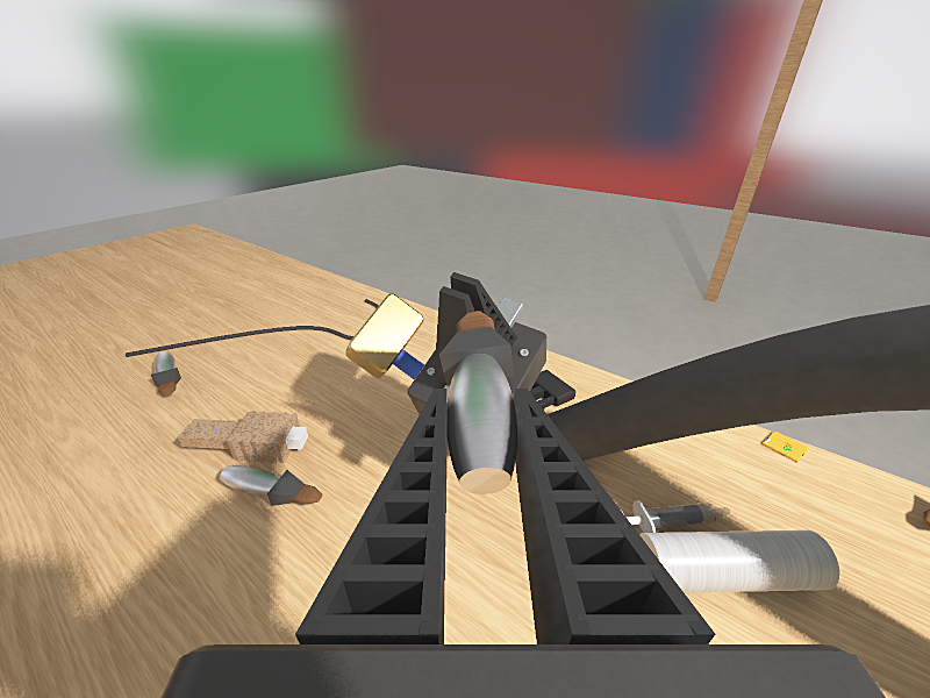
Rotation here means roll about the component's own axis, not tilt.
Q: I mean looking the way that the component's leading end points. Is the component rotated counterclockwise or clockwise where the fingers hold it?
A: counterclockwise
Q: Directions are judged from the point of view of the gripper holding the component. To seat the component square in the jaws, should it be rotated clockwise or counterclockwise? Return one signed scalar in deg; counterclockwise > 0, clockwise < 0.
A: -10.1
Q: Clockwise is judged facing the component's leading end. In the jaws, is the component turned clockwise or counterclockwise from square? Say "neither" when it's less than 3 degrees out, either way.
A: clockwise
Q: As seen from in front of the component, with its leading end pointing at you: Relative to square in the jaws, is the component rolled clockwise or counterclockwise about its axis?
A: clockwise
